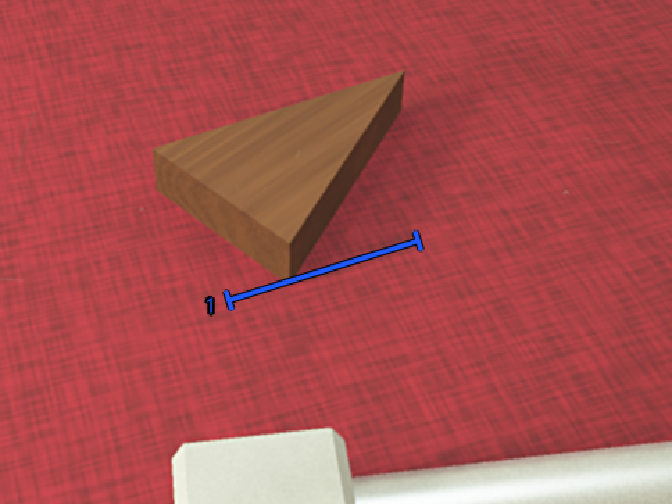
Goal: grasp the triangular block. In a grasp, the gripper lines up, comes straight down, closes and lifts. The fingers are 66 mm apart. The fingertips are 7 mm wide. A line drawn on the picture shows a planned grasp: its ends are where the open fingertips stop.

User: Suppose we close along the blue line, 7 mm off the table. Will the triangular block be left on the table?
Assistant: Yes.
